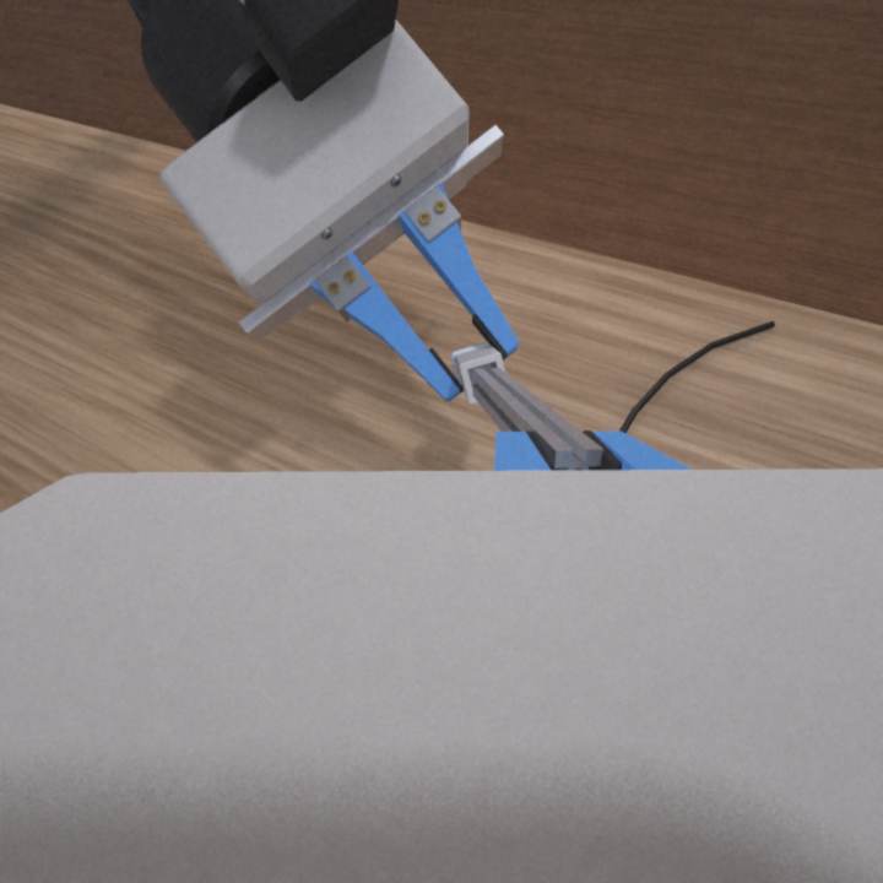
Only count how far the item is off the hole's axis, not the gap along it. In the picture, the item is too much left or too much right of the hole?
Too much left
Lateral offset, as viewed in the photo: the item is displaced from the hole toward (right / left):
Left
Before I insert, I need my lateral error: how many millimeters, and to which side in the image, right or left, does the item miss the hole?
1.2 mm, left
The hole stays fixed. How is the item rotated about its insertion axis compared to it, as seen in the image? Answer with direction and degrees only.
clockwise 16 degrees
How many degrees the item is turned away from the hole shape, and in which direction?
16° clockwise
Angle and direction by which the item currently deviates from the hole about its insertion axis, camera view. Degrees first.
16° clockwise
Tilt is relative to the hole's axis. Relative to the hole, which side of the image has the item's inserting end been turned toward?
Left
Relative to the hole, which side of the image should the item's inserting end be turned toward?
Right
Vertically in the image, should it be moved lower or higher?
Lower
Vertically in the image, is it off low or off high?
High
